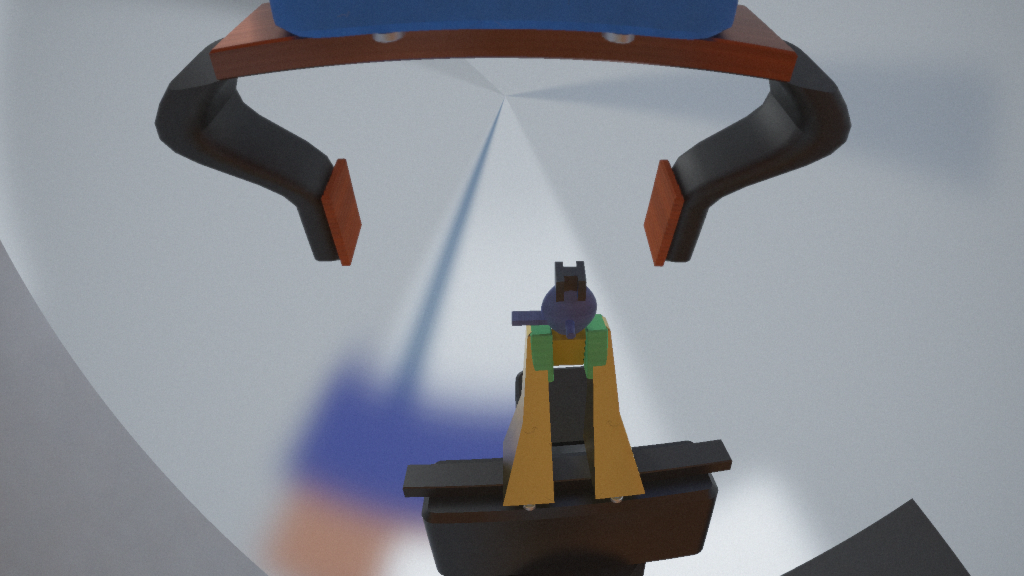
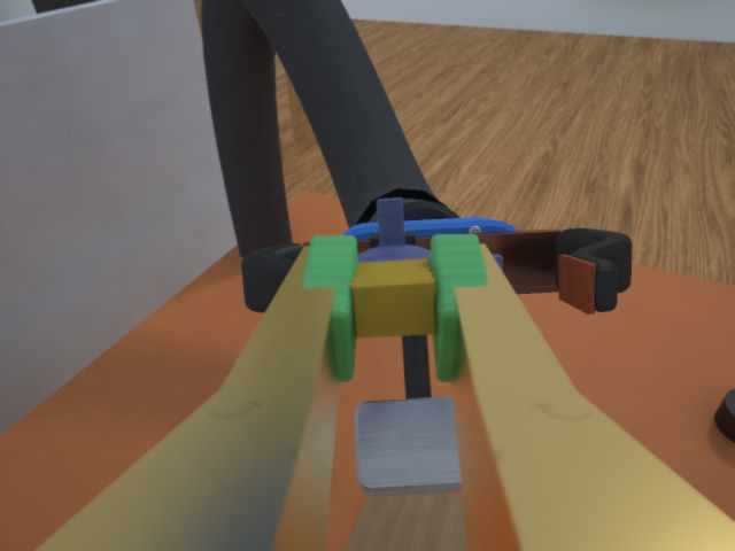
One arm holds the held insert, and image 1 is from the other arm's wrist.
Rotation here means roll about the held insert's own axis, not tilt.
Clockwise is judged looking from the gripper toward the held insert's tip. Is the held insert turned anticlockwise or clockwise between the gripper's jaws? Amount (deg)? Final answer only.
anticlockwise, 3.1°
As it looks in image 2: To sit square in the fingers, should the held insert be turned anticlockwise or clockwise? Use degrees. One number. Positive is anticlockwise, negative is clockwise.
-3.1
